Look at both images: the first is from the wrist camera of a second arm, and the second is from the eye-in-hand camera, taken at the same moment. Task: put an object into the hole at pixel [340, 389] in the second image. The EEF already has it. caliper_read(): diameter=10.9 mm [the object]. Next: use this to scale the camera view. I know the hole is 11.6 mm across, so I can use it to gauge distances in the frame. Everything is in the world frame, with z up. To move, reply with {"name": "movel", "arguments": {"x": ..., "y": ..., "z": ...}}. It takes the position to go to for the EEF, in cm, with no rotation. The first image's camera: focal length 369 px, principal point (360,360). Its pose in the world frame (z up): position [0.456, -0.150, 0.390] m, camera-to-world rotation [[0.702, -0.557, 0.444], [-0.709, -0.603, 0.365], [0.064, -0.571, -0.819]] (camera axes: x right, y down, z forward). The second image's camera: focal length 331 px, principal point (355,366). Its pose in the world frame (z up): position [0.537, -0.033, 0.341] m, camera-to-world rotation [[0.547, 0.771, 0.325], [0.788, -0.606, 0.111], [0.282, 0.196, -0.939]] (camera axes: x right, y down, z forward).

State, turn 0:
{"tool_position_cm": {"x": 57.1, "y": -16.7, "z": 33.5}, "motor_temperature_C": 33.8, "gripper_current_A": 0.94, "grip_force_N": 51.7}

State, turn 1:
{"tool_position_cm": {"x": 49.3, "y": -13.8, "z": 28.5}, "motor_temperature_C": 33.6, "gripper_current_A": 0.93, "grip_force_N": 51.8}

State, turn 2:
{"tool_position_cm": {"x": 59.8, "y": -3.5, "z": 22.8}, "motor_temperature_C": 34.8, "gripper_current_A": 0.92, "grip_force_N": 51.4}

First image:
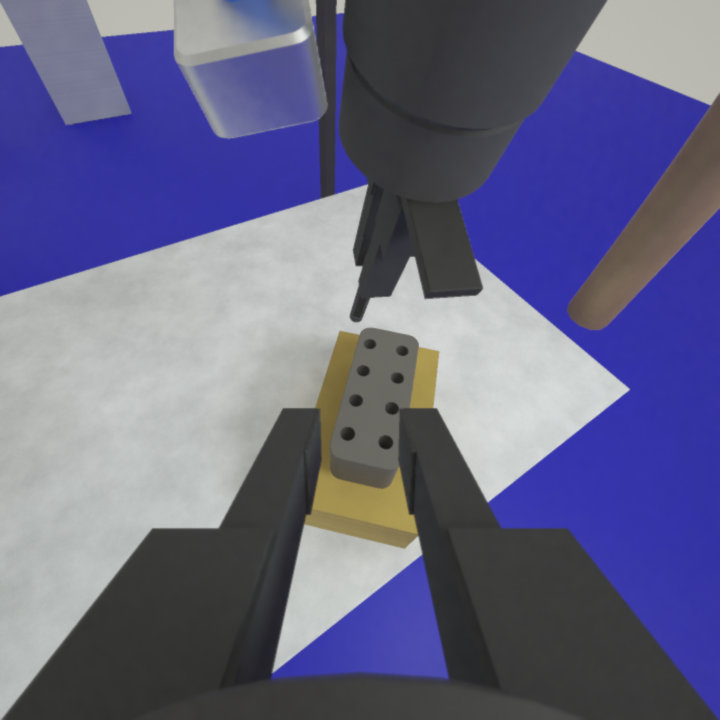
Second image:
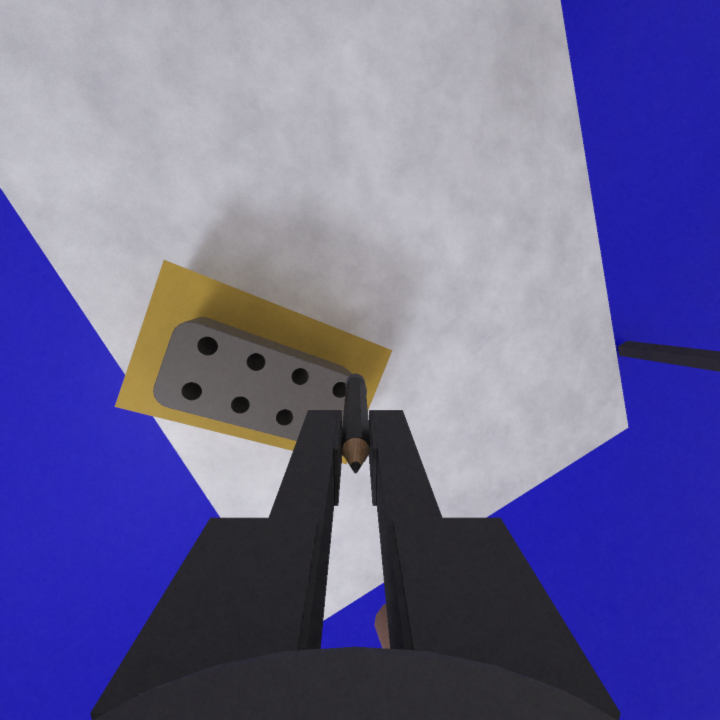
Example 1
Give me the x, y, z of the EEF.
{"x": 59.8, "y": -3.5, "z": 22.8}
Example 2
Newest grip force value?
51.4 N
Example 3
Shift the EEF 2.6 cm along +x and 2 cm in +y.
{"name": "movel", "arguments": {"x": 62.4, "y": -1.5, "z": 22.8}}
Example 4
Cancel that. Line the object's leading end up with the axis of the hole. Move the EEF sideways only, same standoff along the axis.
{"name": "movel", "arguments": {"x": 61.1, "y": -4.3, "z": 22.8}}
